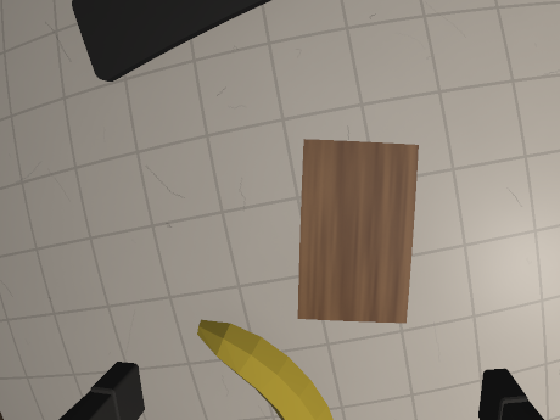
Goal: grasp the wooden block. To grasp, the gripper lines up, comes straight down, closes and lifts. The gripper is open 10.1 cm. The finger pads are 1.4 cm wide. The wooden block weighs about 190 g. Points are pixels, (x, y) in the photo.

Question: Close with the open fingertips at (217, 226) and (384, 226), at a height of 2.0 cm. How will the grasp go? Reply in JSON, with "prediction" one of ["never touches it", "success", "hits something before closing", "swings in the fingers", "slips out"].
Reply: {"prediction": "hits something before closing"}
